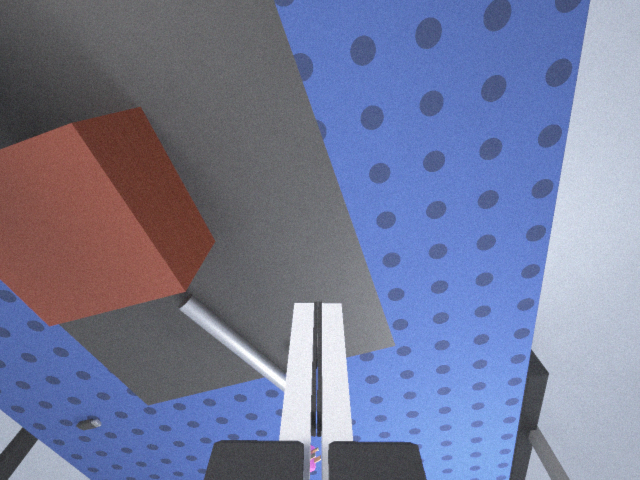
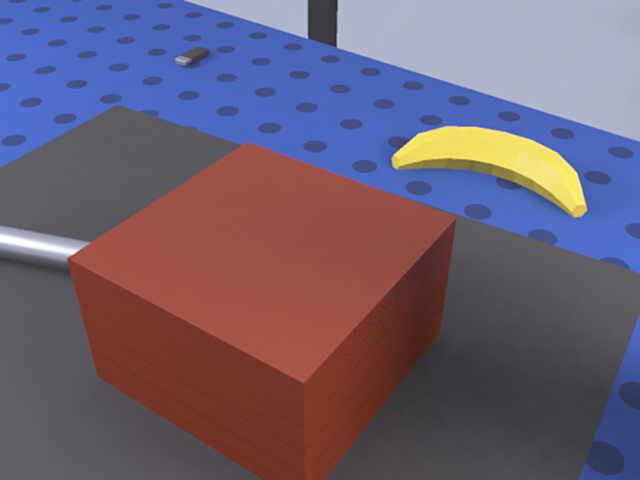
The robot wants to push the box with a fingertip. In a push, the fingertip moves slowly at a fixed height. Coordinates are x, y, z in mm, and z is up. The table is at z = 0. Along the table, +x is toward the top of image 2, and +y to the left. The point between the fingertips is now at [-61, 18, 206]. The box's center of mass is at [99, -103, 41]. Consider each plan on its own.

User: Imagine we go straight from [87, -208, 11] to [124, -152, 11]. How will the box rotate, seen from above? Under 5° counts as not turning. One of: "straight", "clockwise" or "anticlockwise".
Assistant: anticlockwise

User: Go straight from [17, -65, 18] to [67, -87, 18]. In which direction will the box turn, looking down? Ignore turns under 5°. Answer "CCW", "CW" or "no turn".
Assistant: no turn

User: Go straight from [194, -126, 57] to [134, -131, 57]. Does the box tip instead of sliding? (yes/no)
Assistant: no

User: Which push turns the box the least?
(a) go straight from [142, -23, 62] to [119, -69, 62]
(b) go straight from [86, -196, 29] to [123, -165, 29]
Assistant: (a)
